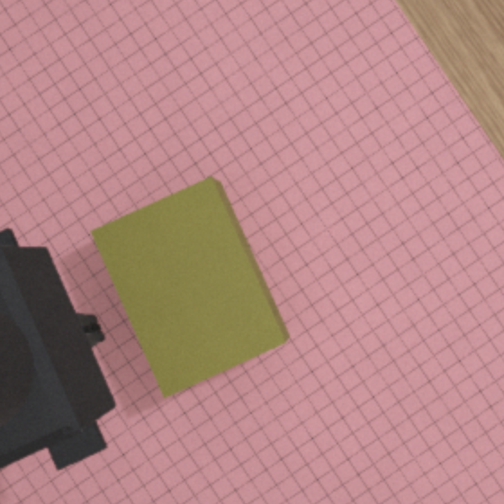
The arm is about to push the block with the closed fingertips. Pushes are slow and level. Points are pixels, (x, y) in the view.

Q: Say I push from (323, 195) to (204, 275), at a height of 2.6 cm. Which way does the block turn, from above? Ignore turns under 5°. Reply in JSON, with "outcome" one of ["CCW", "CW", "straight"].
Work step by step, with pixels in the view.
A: In the view, it goes mostly left.
The center of mass is at (193, 285).
The push's line passes through the center of mass.
Pushing left, through the center of mass, slides it with almost no turn.
Answer: {"outcome": "straight"}
